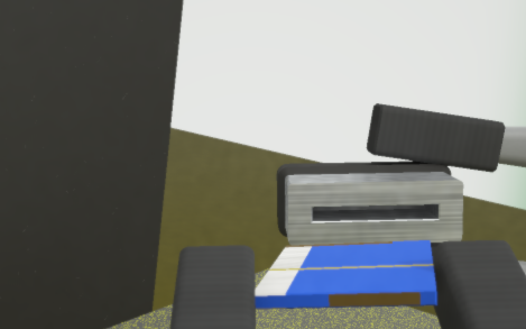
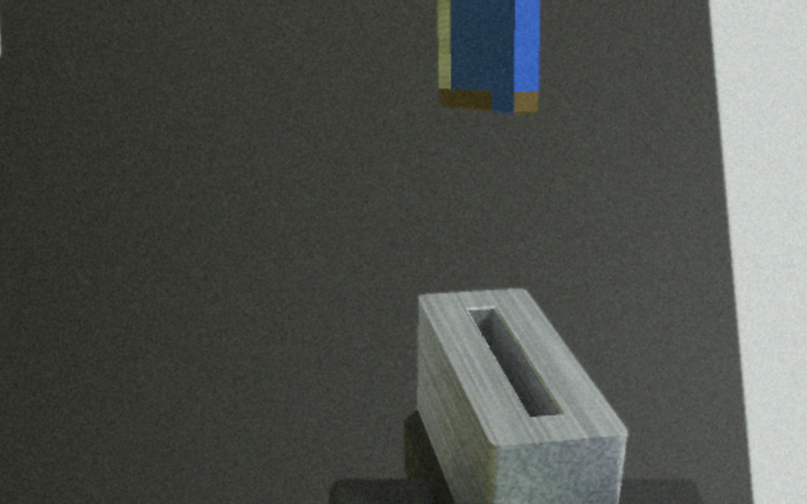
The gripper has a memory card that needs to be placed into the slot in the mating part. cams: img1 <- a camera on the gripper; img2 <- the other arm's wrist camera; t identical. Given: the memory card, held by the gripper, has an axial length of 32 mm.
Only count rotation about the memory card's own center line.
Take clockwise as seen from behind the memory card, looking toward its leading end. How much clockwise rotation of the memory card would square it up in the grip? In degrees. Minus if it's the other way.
3
